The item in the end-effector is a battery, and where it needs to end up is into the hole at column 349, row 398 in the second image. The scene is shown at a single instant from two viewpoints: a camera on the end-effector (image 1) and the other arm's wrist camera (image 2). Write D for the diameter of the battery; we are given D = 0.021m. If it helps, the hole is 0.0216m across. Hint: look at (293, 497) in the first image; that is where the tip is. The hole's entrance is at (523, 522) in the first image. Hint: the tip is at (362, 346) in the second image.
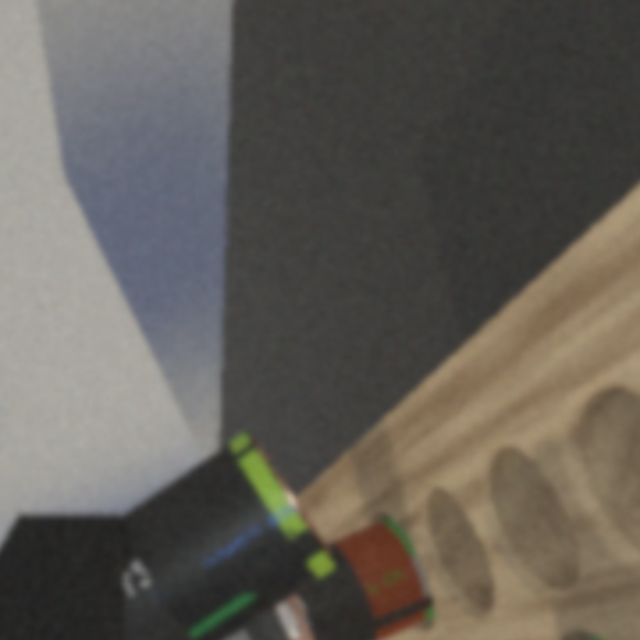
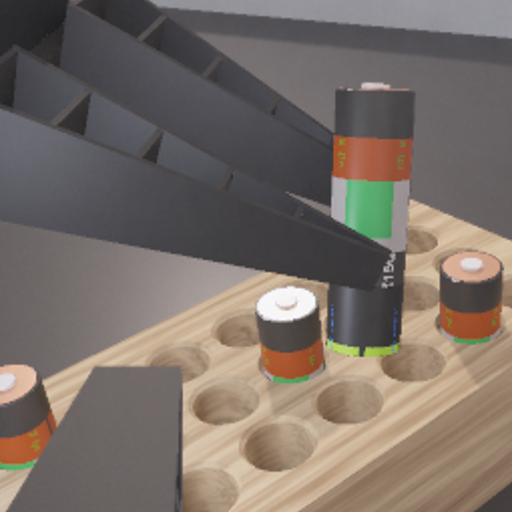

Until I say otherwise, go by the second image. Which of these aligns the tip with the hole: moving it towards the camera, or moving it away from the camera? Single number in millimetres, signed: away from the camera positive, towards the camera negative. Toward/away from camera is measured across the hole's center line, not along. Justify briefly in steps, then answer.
The second image: tip at (362, 346), hole at (349, 398)
The first image: tip at (293, 497), hole at (523, 522)
Let g be the gap along the axis, d the offset away from the second image's camera, and s the offset to the right in the second image
s ≈ 5.1 mm
In the second image it looks 14.2 mm out along the axis: 0.77 g + 0.64 d - 0.01 s = 14.2
In the first image it looks -14.5 mm across the axis (down is positive): 0.76 d - 0.65 s = -14.5
Solving: g = 30.7 mm, d = -14.7 mm
Answer: 14.7
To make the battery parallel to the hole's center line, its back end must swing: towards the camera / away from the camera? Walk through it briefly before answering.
If it were straight, the battery would be seen about 53° from end-on
It's seen about 73° from end-on
Its back end leans 73 - 53 = 20° away from the camera, so its tip points towards the camera
Answer: Towards
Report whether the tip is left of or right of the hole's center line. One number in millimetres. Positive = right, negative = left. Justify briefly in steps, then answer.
Tip at (362, 346), hole at (349, 398)
Gap along the axis ≈ 30.9 mm
Pushed straight in, it lands at (368, 429)
Its miss has a component of 16.6 px right
Scale that way ≈ 3.23 px/mm
Offset = 16.6 / 3.23 = 5.1 mm
Answer: 5.1
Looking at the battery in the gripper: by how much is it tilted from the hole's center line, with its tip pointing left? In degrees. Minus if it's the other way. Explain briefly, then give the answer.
Tip at (362, 346)
50 mm back along its center line: (371, 166)
If it were straight, that would be at (352, 184)
The difference has a component of 22.2 px right
At about 3.89 px/mm, that's 22.2 / 3.89 = 5.7 mm
Its back end leans asin(5.7 / 50) = 7° that way, so its tip points left
Answer: 7
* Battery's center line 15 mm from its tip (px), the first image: (197, 561)
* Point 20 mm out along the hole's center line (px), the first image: (399, 575)
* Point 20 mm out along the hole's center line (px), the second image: (345, 347)
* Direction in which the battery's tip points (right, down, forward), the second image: [-0.03, 0.97, 0.25]
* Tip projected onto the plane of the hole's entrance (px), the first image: (494, 417)
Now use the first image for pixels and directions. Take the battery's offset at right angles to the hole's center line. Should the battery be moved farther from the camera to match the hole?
Yes
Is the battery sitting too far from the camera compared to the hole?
No
